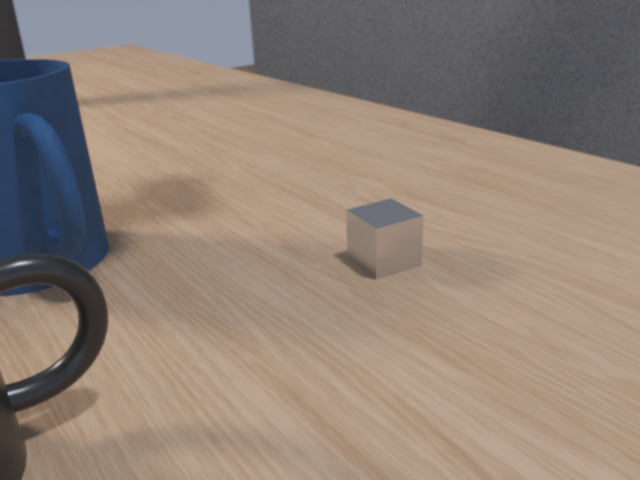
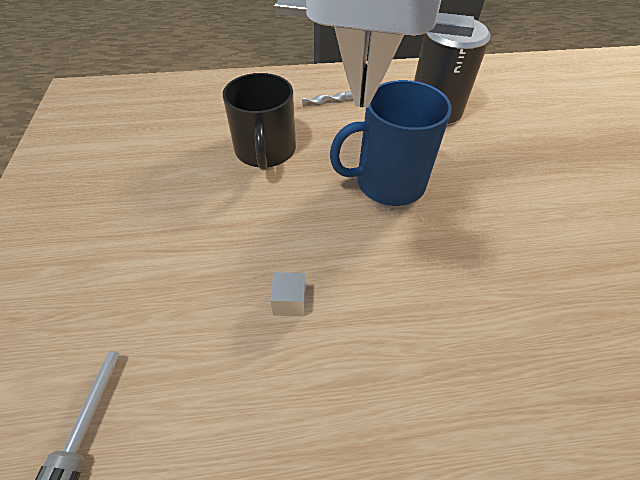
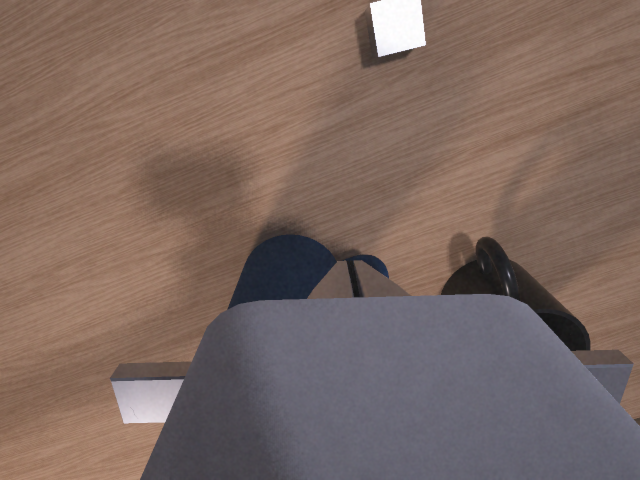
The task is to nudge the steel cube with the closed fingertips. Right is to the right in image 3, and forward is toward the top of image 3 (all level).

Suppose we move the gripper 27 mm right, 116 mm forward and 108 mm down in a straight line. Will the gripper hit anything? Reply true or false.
false
